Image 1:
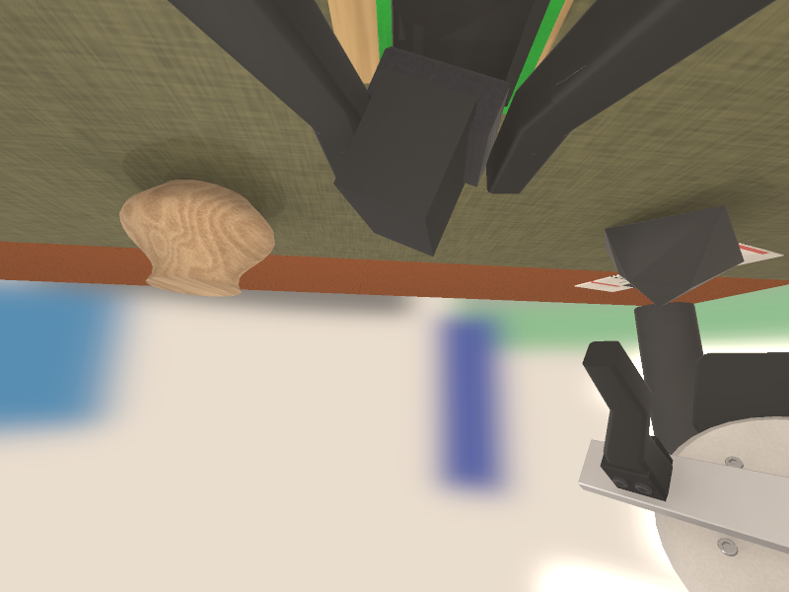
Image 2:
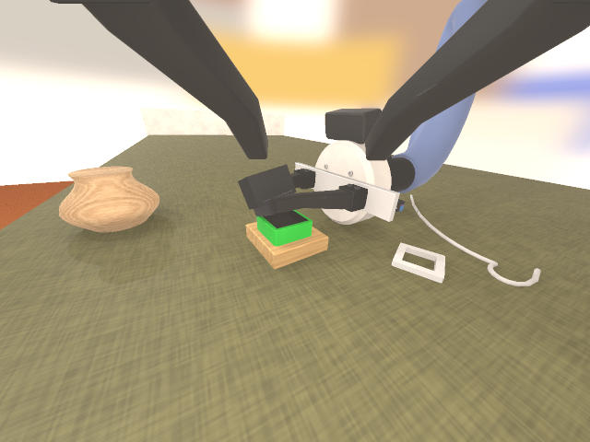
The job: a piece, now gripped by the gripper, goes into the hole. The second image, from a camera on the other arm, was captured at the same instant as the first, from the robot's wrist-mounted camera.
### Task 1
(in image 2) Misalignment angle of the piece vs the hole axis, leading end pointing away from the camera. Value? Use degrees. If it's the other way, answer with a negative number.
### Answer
-15
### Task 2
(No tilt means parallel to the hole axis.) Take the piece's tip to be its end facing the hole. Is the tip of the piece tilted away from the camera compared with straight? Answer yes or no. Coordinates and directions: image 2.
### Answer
no
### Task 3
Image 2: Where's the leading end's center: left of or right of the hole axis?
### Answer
Left
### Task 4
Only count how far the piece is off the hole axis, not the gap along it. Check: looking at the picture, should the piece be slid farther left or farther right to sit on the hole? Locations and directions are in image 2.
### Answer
Farther right
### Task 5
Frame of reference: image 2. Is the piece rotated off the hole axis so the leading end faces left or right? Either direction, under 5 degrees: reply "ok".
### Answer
Right
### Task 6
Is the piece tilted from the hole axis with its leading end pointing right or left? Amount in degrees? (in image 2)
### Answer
Right, 20 degrees
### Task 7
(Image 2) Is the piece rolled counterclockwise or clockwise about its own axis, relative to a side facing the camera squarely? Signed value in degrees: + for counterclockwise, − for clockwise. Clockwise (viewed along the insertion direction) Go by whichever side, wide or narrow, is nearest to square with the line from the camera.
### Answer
29
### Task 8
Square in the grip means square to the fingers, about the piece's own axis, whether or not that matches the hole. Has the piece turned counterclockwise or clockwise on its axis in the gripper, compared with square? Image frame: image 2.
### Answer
Counterclockwise
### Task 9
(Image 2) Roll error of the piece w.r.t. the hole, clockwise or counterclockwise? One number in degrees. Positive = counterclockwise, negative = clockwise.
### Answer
6
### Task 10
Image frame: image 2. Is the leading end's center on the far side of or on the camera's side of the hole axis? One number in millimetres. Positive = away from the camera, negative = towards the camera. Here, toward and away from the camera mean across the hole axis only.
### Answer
-1.2
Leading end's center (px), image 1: (447, 102)
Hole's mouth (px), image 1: (459, 55)
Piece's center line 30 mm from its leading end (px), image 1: (398, 215)
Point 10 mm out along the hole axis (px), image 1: (460, 93)
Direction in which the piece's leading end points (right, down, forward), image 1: [0.40, -0.92, 0.01]
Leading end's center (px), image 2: (276, 210)
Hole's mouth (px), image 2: (284, 217)
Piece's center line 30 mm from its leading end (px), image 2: (263, 176)
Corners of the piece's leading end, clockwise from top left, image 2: (257, 216), (281, 206), (296, 203), (271, 215)
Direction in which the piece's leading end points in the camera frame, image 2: [0.33, 0.92, 0.20]
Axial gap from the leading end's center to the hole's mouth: 7.2 mm
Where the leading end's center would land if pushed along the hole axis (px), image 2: (276, 217)
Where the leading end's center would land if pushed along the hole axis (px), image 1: (447, 77)
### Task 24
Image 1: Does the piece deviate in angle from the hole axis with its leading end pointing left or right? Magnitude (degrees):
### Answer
Right, 24 degrees
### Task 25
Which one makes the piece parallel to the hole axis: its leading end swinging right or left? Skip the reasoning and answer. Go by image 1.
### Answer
Left
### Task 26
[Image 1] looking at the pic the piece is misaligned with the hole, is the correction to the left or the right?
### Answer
to the right
